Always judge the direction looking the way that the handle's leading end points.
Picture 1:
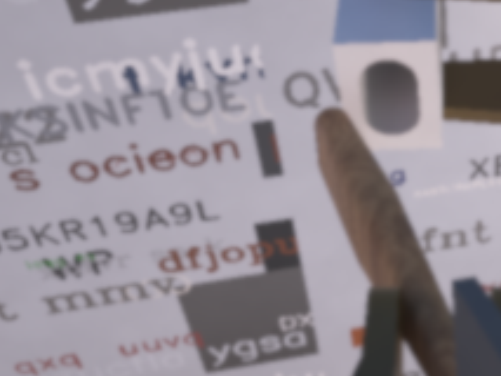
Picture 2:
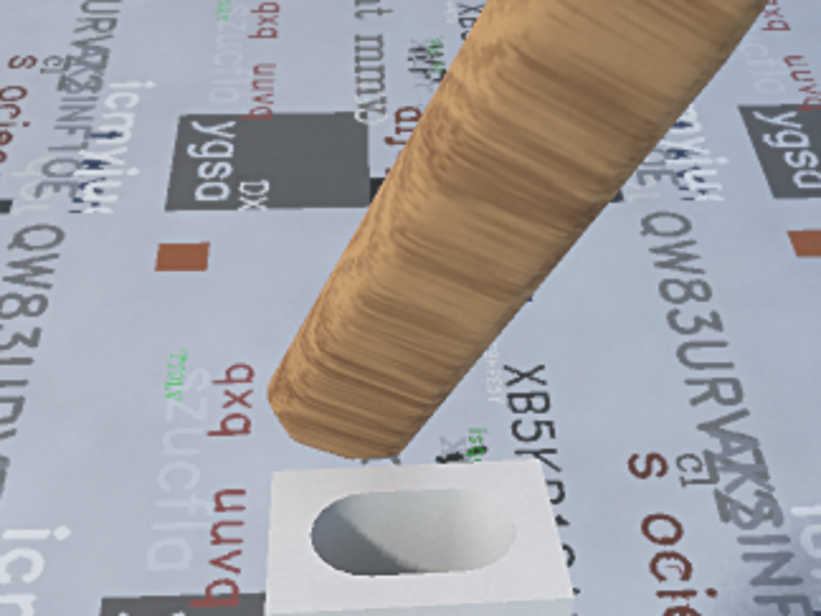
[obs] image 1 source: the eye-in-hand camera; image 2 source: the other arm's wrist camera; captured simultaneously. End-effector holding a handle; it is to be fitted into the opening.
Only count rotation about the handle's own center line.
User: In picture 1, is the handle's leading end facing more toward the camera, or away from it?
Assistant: Away
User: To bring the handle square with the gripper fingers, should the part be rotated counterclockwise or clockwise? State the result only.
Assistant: Clockwise
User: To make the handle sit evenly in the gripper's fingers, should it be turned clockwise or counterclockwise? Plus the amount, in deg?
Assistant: 3° clockwise
